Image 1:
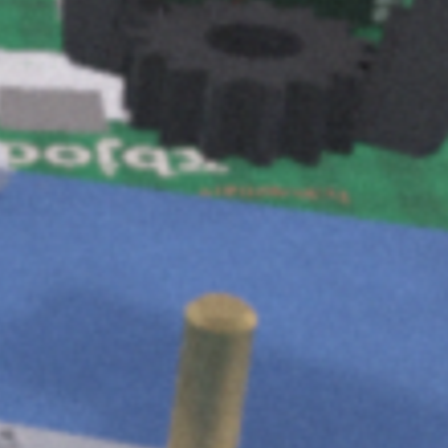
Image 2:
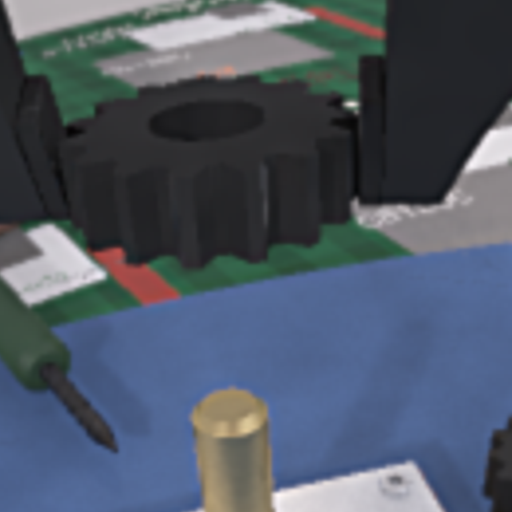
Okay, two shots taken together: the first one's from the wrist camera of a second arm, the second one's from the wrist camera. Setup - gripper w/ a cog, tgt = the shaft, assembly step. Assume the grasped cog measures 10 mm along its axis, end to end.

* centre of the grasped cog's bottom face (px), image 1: (243, 117)
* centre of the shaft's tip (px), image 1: (222, 305)
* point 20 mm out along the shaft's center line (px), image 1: (242, 163)
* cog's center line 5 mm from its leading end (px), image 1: (248, 78)
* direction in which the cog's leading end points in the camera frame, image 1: [-0.04, 0.85, 0.52]
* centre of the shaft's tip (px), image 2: (229, 405)
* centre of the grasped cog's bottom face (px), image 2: (214, 202)
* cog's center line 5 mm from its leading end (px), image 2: (210, 160)
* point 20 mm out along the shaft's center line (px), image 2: (215, 260)
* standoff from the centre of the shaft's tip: 26.4 mm
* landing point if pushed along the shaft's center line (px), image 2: (231, 398)
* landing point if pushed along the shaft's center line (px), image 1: (216, 308)
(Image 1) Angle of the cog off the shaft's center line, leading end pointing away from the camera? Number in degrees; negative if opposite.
0.0
